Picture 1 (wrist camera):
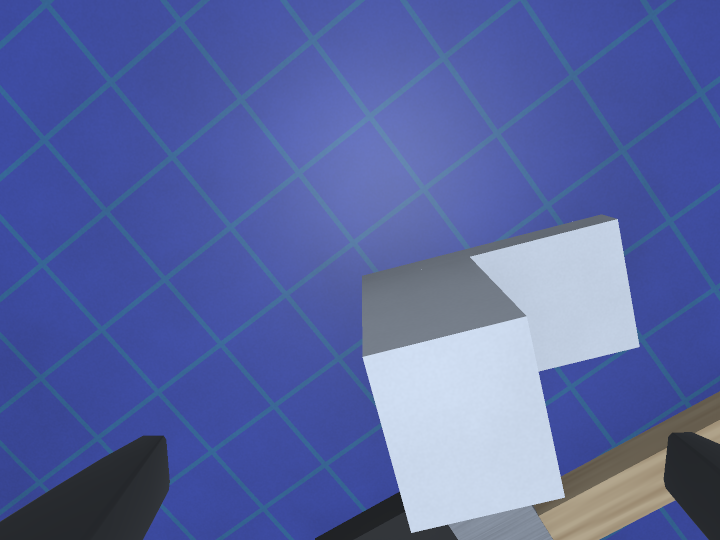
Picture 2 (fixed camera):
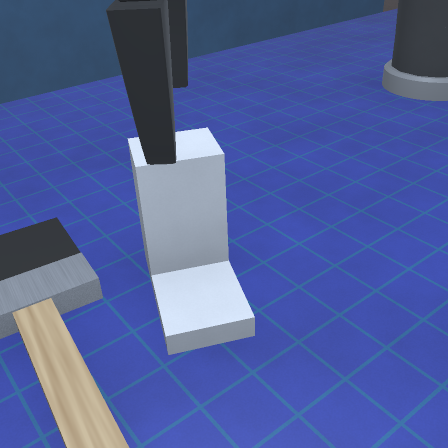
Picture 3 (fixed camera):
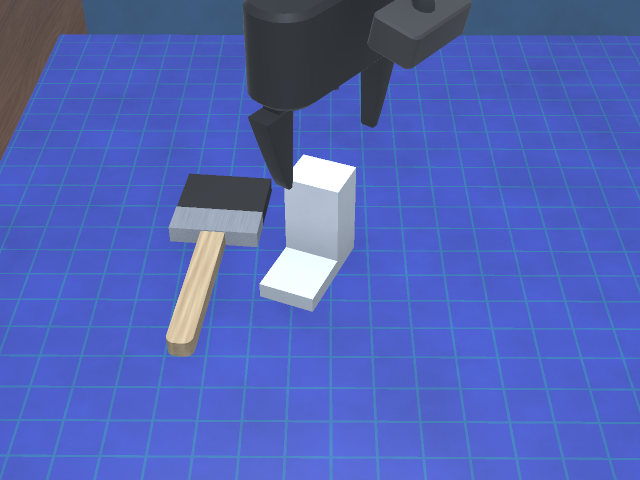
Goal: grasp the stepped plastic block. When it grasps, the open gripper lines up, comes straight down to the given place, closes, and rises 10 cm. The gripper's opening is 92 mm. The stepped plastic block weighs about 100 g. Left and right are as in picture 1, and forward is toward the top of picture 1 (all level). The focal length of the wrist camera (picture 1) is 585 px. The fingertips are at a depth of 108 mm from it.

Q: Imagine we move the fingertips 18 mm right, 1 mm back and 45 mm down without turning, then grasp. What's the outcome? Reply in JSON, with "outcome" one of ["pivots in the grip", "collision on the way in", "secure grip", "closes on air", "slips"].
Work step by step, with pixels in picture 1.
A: Open fingertips: (293, 371) and (646, 369)
Their height above the table: 35 mm
Way in: clear.
The fingers overlap it by 36 mm from their tips.
Width at the pads: 36 mm
Once gripped, the pads press on it about 15° from head-on.
Weight: about 100 g
Center of mass: (464, 350), 8 mm horizontally from the middle of where it's gripped
The pads can hold that.
Answer: {"outcome": "secure grip"}
